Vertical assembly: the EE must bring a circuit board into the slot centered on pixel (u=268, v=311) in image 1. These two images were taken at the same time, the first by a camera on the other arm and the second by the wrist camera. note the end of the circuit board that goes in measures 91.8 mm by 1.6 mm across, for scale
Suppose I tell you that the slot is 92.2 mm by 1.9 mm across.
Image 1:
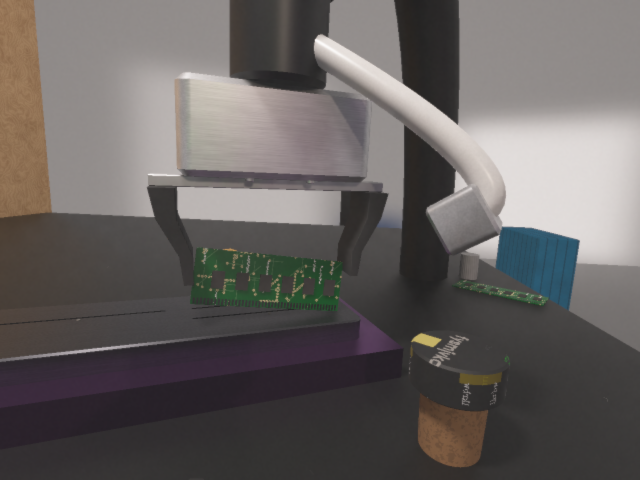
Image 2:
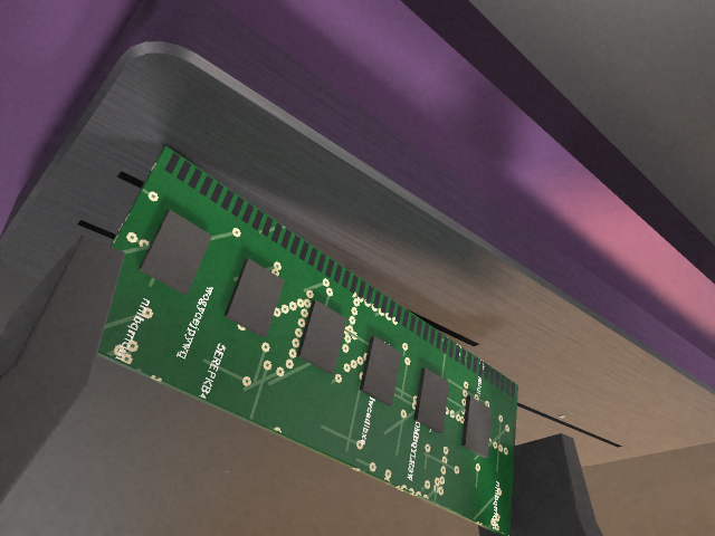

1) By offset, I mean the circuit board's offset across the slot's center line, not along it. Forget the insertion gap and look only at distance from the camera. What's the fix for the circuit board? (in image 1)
Move it away from the camera.

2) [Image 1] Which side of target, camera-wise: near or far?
Near.

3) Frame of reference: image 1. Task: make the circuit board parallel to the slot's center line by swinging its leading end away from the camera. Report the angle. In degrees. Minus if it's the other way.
9

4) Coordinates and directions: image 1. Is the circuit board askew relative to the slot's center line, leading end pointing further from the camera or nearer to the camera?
Nearer

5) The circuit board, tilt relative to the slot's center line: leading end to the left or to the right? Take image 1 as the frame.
Left

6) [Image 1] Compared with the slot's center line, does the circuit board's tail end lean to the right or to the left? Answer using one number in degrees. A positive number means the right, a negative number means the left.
6

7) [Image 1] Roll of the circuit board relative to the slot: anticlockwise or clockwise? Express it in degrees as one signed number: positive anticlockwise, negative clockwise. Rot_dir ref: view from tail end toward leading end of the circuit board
-1

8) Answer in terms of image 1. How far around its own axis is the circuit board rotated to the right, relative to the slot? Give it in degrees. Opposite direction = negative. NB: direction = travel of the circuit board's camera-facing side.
-1
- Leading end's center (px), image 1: [268, 307]
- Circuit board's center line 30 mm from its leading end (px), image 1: [274, 259]
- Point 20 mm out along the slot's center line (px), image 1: [268, 281]
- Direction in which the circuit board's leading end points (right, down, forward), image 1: [-0.12, 0.99, 0.00]
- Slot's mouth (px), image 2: [336, 278]
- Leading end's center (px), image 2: [375, 290]
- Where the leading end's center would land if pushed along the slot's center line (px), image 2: [375, 262]
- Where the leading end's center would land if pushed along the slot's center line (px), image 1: [268, 317]

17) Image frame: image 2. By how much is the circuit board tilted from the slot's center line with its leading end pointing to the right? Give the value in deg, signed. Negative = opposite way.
11
